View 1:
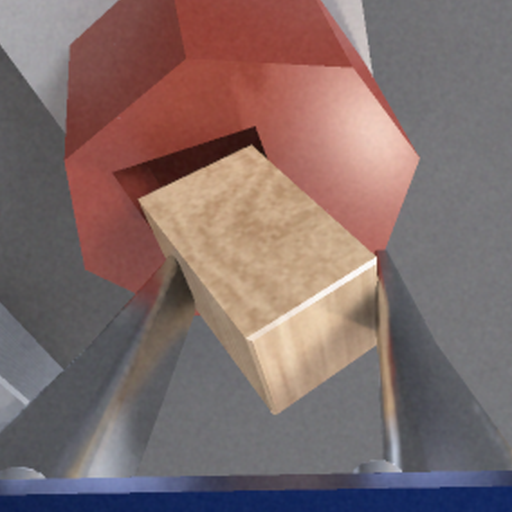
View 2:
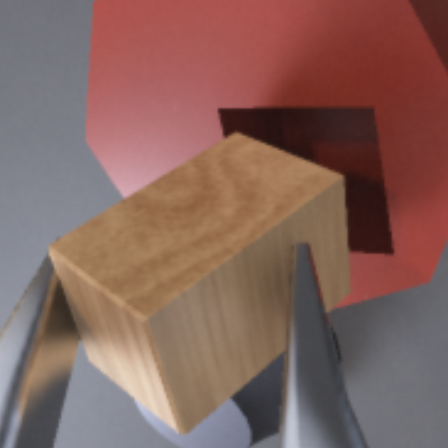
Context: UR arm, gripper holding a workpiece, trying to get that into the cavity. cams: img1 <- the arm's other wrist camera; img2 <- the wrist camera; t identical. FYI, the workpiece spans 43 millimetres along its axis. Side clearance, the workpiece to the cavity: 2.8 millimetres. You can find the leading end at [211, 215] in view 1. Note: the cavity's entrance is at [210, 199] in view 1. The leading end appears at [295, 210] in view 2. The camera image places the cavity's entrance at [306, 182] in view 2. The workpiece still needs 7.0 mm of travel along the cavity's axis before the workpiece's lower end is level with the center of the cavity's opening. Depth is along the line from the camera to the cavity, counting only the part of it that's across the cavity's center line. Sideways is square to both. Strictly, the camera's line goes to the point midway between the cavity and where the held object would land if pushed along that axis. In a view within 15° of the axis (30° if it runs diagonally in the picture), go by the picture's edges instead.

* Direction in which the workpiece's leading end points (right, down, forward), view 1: [-0.61, -0.57, 0.55]
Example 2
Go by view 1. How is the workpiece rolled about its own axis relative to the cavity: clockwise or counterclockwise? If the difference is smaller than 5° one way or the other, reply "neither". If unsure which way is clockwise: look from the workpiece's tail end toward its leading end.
Clockwise
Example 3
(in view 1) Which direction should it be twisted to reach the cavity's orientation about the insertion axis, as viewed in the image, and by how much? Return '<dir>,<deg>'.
counterclockwise,7
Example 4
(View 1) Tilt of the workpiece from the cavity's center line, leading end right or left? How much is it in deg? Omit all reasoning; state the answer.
21° left
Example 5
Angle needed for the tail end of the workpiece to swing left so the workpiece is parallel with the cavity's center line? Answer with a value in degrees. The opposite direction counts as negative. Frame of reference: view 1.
21
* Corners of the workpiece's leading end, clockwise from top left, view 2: [241, 134], [343, 175], [350, 286], [256, 239]
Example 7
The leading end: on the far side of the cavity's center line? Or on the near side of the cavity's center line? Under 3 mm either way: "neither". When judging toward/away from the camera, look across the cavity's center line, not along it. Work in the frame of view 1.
neither
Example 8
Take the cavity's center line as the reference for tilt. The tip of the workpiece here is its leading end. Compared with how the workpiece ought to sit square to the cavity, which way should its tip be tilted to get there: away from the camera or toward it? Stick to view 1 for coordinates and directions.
Toward it
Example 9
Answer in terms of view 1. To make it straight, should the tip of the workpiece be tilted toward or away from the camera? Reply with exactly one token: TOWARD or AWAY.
TOWARD
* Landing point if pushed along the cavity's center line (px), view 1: [207, 194]
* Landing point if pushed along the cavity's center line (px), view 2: [308, 191]
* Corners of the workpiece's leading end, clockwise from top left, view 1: [140, 198], [247, 147], [267, 228], [177, 277]
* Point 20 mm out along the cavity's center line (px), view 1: [223, 264]
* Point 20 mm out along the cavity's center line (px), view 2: [265, 241]
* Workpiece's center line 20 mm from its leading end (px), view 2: [217, 267]
